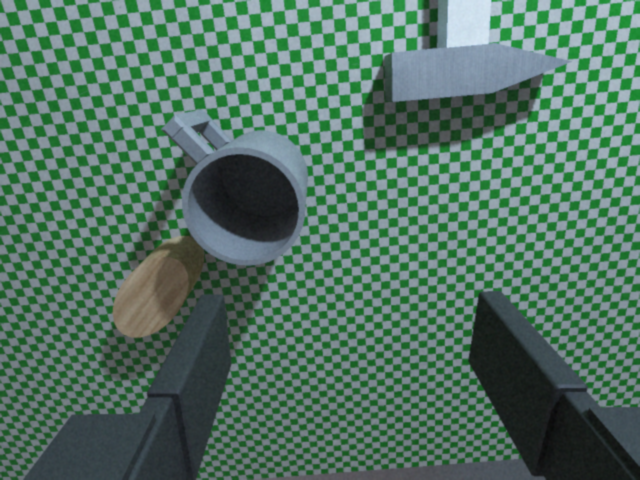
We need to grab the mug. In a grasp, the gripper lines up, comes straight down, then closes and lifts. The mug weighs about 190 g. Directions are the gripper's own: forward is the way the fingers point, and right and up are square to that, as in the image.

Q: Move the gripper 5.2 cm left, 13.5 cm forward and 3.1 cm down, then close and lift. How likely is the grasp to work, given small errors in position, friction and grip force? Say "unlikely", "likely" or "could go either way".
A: unlikely

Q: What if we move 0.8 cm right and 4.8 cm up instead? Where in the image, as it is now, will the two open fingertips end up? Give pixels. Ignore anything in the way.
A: [239, 177] and [524, 174]

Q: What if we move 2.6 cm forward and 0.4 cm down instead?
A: [243, 299] and [445, 297]

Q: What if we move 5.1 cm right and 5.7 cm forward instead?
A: [369, 255] and [538, 253]

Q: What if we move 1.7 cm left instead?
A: [173, 332] and [418, 329]

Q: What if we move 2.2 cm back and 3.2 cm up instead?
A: [195, 265] and [526, 262]

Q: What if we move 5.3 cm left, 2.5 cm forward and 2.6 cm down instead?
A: [113, 351] and [307, 348]

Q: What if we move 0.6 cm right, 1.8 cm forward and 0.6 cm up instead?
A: [256, 285] and [473, 282]
